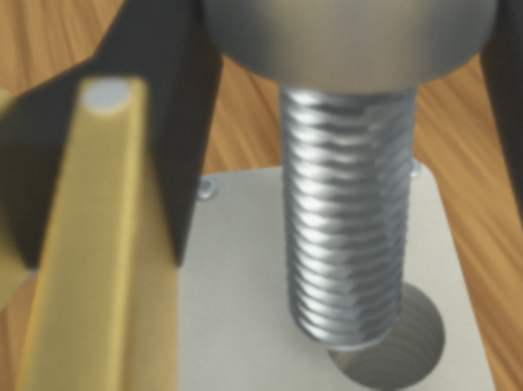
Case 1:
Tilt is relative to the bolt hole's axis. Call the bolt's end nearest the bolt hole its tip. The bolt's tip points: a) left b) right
a
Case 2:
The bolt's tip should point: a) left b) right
b
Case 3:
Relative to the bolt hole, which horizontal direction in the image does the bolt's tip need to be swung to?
Right
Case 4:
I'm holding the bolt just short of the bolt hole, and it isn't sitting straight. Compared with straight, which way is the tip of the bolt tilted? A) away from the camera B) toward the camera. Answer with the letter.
B
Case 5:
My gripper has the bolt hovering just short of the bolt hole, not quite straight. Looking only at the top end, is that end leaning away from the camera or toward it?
Away from the camera.
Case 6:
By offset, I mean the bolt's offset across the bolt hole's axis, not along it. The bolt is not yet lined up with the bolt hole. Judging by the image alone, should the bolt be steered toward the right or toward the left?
Toward the right
